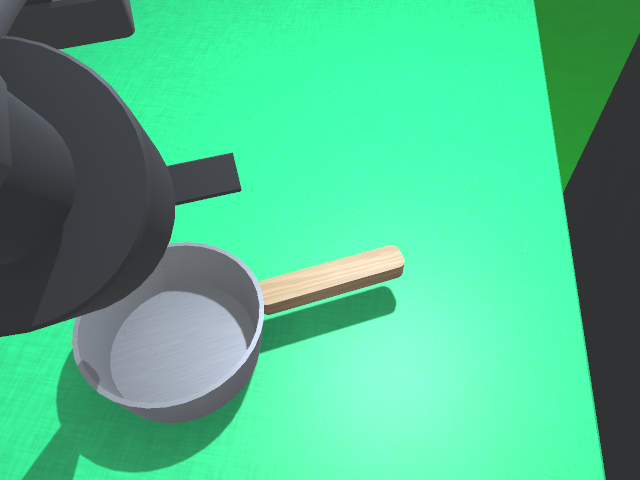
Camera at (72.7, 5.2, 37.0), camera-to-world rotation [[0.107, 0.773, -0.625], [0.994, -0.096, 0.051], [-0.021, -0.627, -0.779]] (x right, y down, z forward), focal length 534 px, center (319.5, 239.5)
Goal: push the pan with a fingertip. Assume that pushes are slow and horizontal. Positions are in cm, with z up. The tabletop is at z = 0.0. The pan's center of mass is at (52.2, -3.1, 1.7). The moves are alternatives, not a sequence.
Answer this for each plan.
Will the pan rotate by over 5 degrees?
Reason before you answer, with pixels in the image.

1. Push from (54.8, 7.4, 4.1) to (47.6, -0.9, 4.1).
Center of mass: (190, 333)
Path: (334, 334) to (215, 263)
Looking along the push, its line passes 4.9 cm right of the center of mass.
Pushing on the right turns it counterclockwise.
Answer: Yes.

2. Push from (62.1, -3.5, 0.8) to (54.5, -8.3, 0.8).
Center of mass: (190, 333)
Path: (180, 477) to (120, 375)
Looking along the push, its line passes 5.6 cm left of the center of mass.
Pushing on the left turns it clockwise.
Answer: Yes.

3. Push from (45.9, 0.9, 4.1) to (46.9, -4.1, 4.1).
Center of mass: (190, 333)
Path: (238, 243) to (174, 260)
Looking along the push, its line passes 5.4 cm right of the center of mass.
Pushing on the right turns it counterclockwise.
Answer: Yes.
